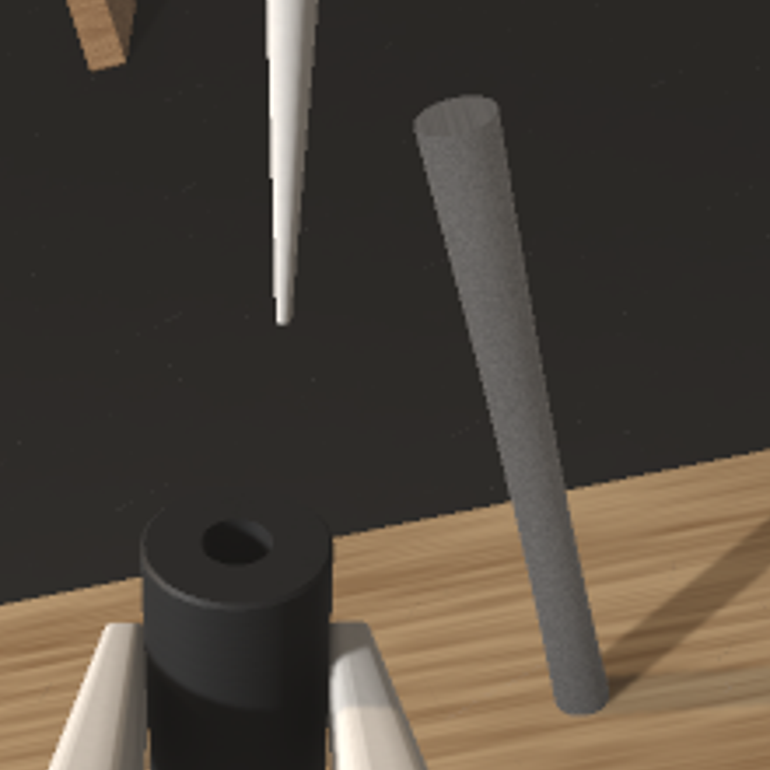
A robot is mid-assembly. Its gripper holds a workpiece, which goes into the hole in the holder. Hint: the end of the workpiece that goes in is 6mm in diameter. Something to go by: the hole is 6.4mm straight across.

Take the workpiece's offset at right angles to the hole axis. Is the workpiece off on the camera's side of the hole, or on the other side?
the camera's side

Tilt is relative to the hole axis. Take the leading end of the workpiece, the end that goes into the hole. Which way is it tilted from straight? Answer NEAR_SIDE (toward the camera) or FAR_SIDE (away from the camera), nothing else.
FAR_SIDE

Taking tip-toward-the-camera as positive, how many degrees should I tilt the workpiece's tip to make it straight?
4 degrees

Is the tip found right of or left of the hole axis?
Right

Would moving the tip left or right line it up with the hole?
Left
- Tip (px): (283, 320)
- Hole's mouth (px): (236, 541)
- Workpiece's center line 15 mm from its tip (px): (288, 157)
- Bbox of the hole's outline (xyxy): [201, 519, 272, 565]
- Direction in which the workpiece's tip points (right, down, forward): [-0.01, 0.80, 0.60]
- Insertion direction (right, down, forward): [0.00, 0.84, 0.54]
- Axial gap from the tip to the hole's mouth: 0.0242 m
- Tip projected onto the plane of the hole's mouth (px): (280, 553)
